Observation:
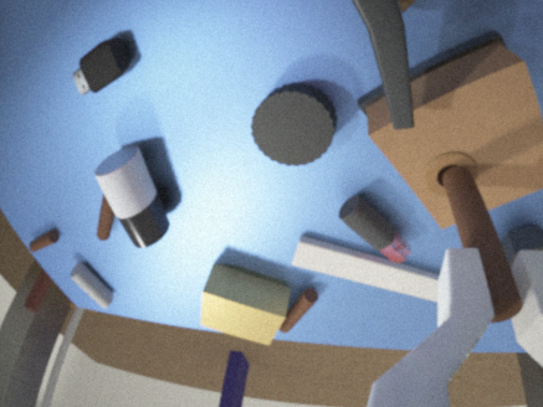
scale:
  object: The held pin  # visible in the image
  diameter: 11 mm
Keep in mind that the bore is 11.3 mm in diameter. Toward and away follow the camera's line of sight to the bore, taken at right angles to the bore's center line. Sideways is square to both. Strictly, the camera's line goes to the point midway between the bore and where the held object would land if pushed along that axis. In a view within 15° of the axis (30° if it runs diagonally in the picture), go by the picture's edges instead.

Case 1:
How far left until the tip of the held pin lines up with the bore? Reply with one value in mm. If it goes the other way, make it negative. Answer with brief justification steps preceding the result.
Tip at (457, 178), bore at (451, 176)
Gap along the axis ≈ 1.7 mm
Pushed straight in, it lands at (456, 175)
Its miss has a component of 4.8 px right
Scale that way ≈ 2.7 px/mm
Offset = 4.8 / 2.7 = 1.8 mm
Answer: 1.8
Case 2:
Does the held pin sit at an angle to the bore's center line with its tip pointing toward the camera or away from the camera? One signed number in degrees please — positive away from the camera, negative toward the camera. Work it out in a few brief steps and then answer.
If it were straight, the held pin would be seen about 42° from end-on
It's seen about 35° from end-on
Its rear end leans 42 - 35 = 7° toward the camera, so its tip points away from the camera
Answer: 7
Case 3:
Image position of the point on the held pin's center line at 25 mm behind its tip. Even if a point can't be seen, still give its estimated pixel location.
(474, 223)
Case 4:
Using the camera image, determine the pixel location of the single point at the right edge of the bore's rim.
(466, 171)
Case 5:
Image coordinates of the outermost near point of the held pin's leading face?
(453, 166)
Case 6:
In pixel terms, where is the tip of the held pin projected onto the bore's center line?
(452, 179)
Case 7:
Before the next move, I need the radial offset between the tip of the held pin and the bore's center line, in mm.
1.8 mm
